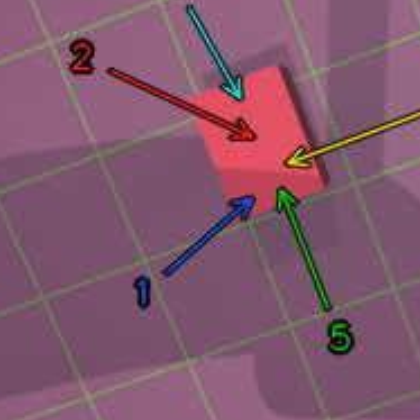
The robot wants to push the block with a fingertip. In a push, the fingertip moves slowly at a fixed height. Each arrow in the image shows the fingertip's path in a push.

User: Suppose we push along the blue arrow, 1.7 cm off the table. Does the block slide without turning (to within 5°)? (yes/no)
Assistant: no
